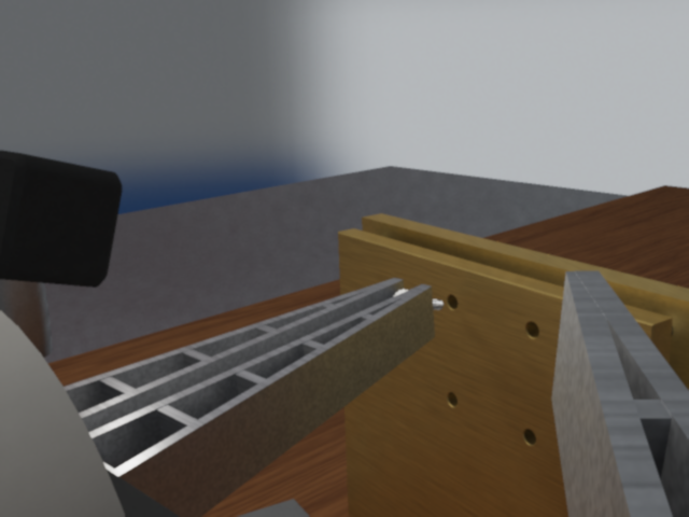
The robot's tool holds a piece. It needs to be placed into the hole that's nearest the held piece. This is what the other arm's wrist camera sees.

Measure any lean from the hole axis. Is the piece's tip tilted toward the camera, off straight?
No.
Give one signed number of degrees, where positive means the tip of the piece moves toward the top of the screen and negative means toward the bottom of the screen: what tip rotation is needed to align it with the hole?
9
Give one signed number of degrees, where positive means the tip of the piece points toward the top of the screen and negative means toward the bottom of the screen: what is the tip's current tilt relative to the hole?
-9
